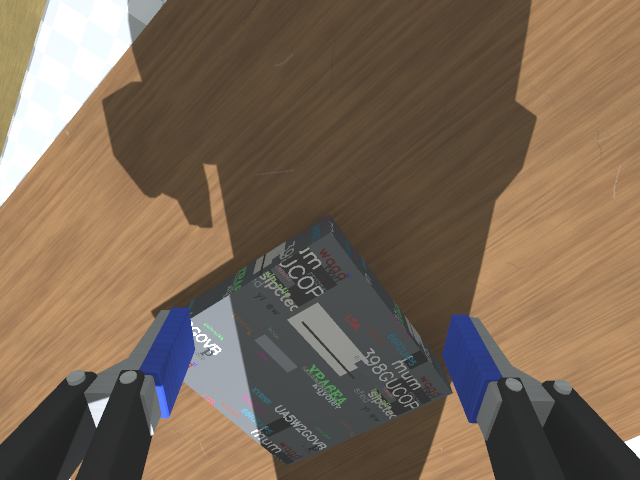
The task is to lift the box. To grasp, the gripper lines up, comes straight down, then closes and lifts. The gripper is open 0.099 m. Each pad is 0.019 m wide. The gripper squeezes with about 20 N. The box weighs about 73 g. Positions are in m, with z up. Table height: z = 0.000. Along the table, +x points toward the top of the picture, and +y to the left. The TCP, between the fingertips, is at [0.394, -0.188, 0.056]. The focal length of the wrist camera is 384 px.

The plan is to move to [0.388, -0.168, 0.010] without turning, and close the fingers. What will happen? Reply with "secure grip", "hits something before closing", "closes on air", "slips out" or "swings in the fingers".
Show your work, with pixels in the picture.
Open fingertips: [180, 278] and [378, 283]
Their height above the table: 0.010 m
Way in: a finger hits the box at [380, 310].
Answer: hits something before closing
